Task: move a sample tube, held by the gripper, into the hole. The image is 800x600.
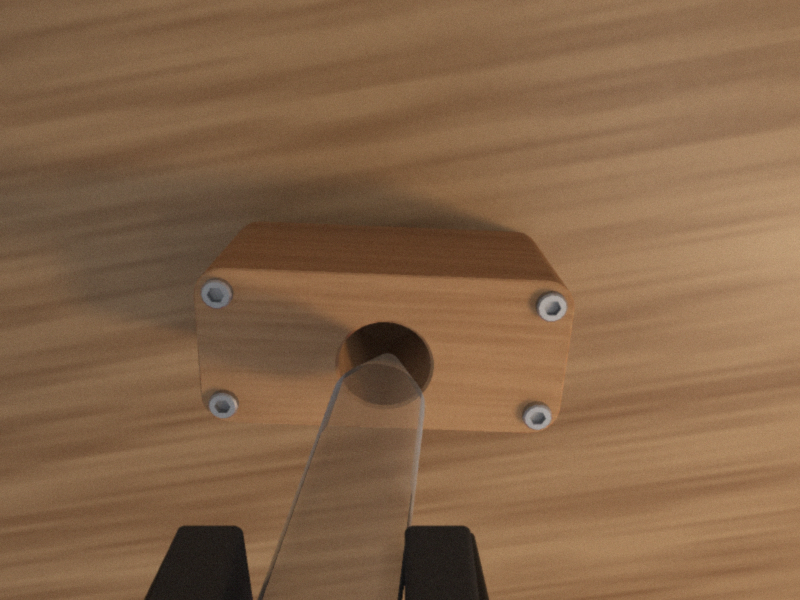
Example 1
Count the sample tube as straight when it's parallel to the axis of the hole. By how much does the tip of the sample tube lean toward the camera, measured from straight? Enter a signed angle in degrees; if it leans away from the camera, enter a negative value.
4°
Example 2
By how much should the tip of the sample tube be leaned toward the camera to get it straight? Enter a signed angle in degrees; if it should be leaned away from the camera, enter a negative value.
-4°
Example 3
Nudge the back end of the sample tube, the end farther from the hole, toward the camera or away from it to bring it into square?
Toward the camera
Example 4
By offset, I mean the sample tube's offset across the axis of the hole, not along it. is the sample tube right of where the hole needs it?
yes
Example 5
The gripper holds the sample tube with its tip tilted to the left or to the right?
The tip is tilted to the right.
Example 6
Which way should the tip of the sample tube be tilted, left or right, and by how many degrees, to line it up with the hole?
Left, 6 degrees
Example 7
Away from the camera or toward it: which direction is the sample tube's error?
Toward the camera.
